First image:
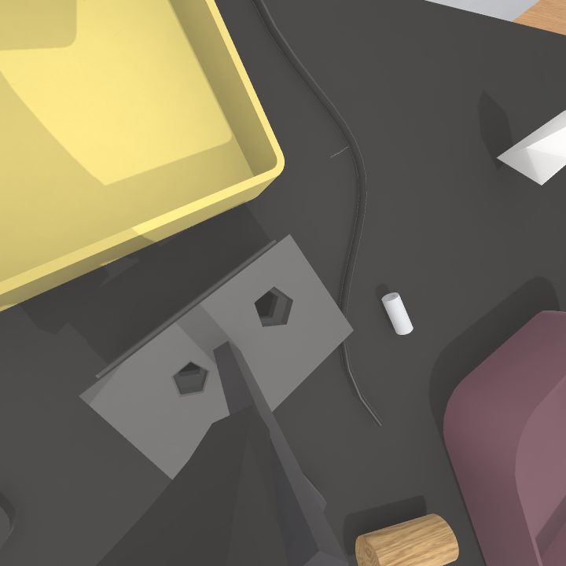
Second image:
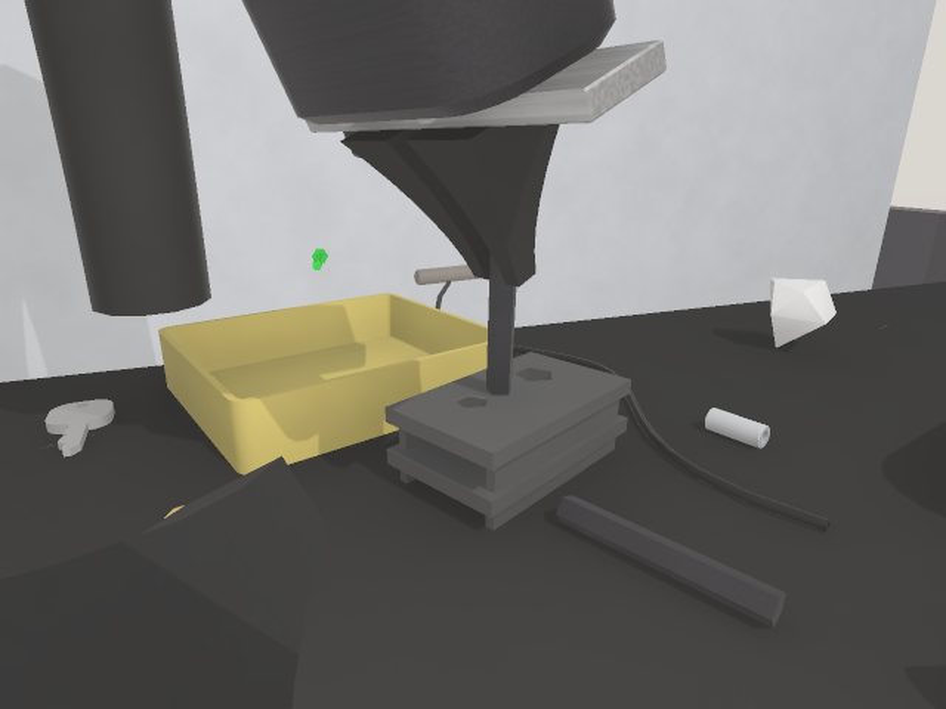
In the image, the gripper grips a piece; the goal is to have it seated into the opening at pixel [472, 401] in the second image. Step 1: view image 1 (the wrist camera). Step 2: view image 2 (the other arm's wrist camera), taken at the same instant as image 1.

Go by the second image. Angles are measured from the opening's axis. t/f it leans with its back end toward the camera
true
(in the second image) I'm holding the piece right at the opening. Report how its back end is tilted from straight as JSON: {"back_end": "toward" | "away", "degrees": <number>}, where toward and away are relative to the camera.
{"back_end": "toward", "degrees": 7.5}
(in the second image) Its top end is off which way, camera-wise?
Toward the camera.
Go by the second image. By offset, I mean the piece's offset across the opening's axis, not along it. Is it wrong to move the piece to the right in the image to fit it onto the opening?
Yes
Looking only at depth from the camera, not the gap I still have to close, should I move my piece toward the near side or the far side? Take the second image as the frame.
Toward the near side.
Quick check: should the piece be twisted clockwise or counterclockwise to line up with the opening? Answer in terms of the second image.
counterclockwise
